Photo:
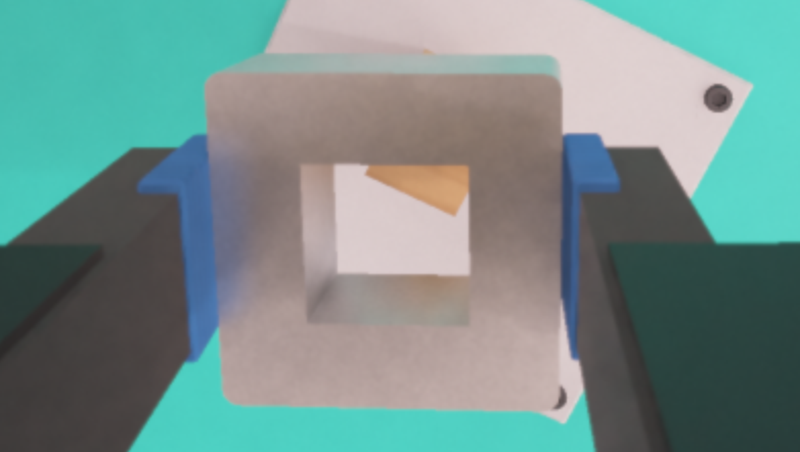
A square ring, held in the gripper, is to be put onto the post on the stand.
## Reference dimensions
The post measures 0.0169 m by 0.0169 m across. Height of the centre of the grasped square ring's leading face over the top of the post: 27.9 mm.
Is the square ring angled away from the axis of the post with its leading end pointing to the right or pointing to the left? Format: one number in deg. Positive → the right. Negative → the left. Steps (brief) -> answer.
Leading end at (407, 205)
10 mm back along its center line: (397, 224)
If it were straight, that would be at (400, 227)
The difference has a component of 3.9 px to the left
At about 7.58 px/mm, that's 3.9 / 7.58 = 0.5 mm
Its rear end leans asin(0.5 / 10) = 3° that way, so its leading end points to the right
Answer: +3

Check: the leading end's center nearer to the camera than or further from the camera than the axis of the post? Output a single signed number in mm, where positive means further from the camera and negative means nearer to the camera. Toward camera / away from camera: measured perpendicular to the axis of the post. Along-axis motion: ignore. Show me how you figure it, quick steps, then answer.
Leading end at (407, 205), post at (431, 152)
Gap along the axis ≈ 27.9 mm
Pushed straight on, it lands at (422, 155)
Its miss has a component of 5.1 px further from the camera
Scale that way ≈ 5.77 px/mm
Offset = 5.1 / 5.77 = 0.9 mm
Answer: +0.9

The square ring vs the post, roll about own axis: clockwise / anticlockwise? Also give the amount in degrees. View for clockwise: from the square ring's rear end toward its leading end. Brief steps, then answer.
Across its leading end, its midline runs from (257, 203) to (559, 206)
Matched to the post, that would run from (269, 138) to (543, 270)
So it's rolled about 26° anticlockwise
Answer: 26° anticlockwise

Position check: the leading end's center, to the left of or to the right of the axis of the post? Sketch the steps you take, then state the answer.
Leading end at (407, 205), post at (431, 152)
Gap along the axis ≈ 27.9 mm
Pushed straight on, it lands at (422, 155)
Its miss has a component of 7.8 px to the left
Scale that way ≈ 5.99 px/mm
Offset = 7.8 / 5.99 = 1.3 mm
Answer: left

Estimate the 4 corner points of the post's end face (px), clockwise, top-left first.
(406, 86), (498, 130), (455, 217), (364, 175)

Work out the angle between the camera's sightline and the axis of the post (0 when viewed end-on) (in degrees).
15

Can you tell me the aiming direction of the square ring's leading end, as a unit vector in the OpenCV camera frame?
[0.05, -0.21, 0.98]
